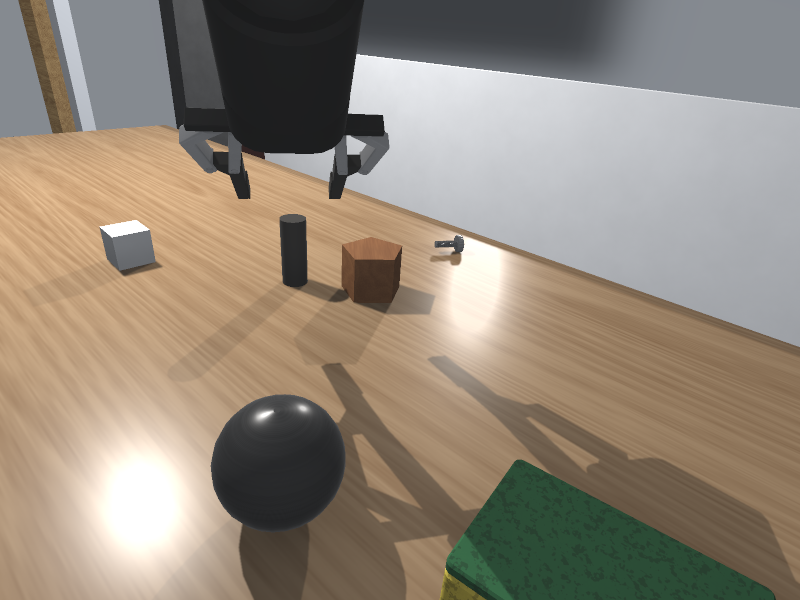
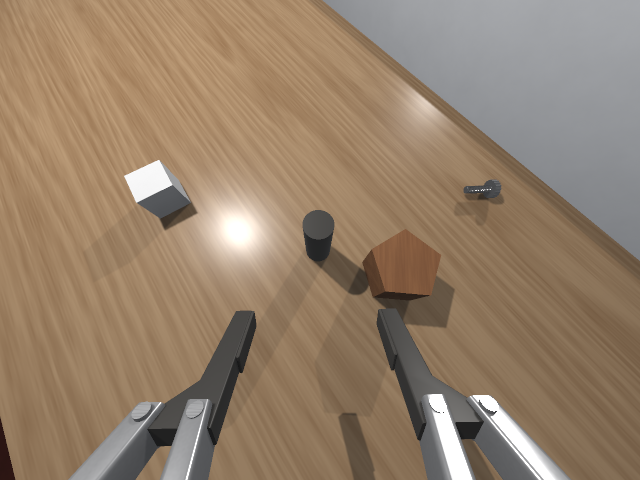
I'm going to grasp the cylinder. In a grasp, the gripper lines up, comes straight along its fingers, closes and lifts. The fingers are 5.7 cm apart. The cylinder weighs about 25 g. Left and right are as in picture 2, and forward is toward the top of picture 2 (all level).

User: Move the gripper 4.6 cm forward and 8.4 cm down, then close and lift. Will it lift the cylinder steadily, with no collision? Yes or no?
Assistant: No
